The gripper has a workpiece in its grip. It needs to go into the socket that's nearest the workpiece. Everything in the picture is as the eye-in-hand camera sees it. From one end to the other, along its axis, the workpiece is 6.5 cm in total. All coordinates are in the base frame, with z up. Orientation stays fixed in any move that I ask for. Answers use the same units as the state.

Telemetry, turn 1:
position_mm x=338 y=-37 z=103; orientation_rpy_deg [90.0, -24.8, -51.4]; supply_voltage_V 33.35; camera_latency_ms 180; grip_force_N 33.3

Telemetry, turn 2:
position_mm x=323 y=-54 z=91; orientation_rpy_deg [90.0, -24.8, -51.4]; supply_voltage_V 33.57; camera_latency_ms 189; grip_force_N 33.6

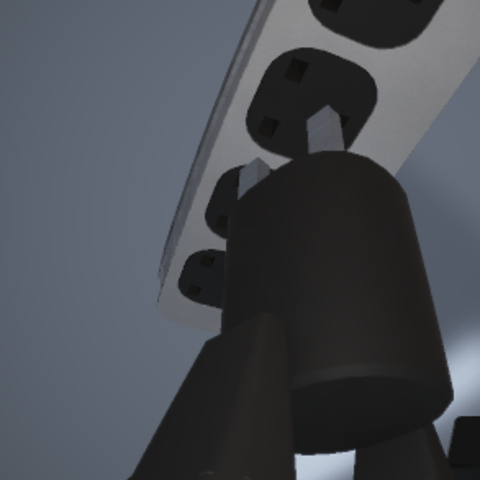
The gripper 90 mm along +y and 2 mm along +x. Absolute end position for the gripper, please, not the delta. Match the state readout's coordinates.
x=325 y=36 z=91
